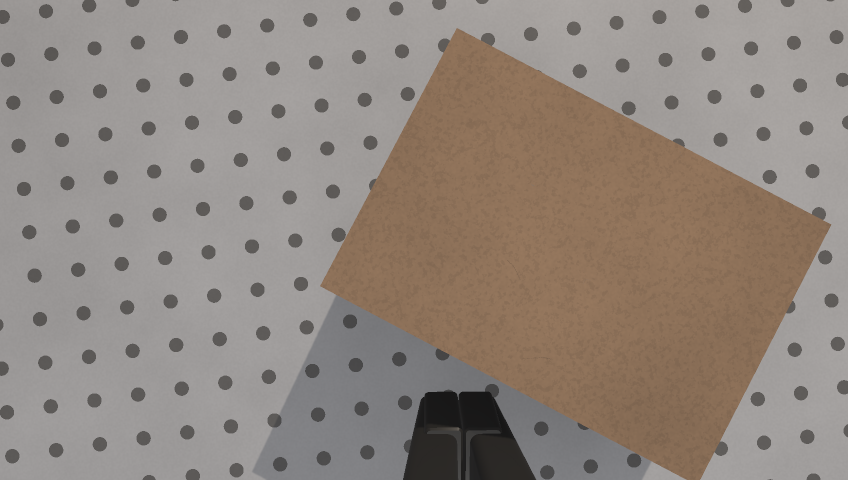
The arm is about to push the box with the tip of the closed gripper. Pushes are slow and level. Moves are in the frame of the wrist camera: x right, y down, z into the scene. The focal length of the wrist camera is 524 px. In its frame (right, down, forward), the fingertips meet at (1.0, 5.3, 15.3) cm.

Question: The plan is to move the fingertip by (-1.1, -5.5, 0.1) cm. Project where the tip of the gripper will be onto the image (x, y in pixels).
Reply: (419, 233)

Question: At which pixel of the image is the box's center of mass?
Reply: (555, 254)

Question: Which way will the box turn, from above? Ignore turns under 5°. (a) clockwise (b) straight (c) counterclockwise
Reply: a

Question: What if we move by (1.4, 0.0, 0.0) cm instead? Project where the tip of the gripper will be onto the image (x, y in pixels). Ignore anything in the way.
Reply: (505, 423)

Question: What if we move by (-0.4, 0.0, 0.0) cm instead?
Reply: (442, 423)
